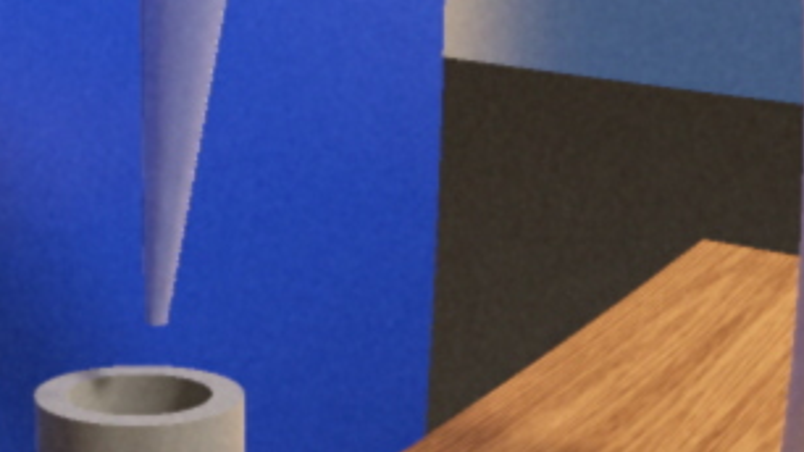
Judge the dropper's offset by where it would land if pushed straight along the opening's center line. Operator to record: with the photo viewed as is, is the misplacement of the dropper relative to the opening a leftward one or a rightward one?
Rightward

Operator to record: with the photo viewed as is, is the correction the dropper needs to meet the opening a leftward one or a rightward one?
Leftward

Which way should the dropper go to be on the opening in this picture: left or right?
left

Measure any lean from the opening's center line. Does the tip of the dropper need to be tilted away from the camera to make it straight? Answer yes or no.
no

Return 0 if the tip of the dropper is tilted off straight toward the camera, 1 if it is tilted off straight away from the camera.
1

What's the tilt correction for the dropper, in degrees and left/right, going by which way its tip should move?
5° right

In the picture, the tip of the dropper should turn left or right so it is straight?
right
